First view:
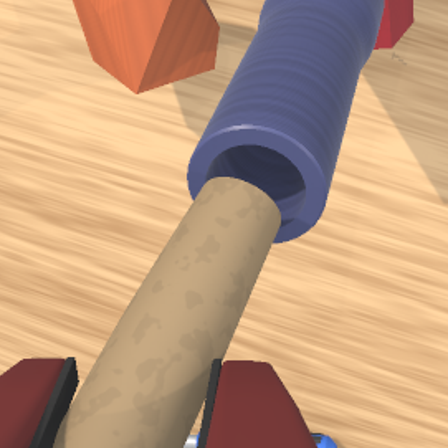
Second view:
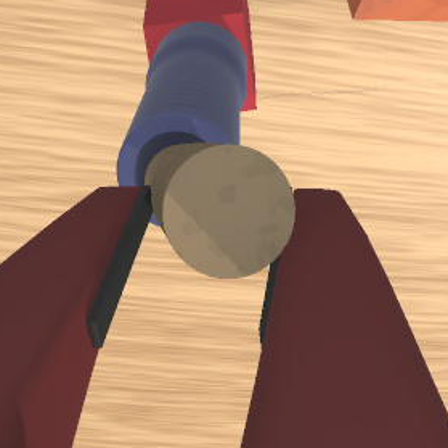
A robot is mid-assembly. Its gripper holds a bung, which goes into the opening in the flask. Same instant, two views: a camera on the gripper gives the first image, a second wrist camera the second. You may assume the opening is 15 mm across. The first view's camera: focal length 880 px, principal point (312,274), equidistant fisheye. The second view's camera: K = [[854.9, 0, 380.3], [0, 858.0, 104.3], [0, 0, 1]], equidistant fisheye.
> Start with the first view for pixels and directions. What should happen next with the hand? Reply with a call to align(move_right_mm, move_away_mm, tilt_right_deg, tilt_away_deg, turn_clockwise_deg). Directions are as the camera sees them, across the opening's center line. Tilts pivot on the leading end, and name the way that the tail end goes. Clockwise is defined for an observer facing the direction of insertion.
align(1.0, -0.6, 6, -19, 0)

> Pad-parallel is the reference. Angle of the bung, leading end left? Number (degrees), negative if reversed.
-20.3

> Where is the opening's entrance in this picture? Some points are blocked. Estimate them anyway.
(255,188)

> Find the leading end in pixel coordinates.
(241,206)

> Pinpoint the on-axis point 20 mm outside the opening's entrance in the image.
(222,275)

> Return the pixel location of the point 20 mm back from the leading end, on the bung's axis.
(181,321)

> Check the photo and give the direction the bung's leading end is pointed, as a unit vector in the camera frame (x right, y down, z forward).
[0.35, -0.78, 0.52]

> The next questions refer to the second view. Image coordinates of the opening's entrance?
(177,173)

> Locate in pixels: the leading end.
(181,182)

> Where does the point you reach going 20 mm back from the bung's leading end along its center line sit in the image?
(198,192)

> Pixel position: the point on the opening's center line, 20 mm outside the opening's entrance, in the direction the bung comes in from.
(167,222)

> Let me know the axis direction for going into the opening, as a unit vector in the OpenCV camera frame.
[-0.15, -0.27, 0.95]

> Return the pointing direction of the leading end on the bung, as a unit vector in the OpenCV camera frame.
[-0.34, 0.01, 0.94]

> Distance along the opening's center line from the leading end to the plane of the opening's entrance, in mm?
4 mm

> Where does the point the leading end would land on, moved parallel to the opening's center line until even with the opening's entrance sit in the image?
(183,172)

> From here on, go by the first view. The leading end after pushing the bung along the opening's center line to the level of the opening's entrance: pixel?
(248,189)
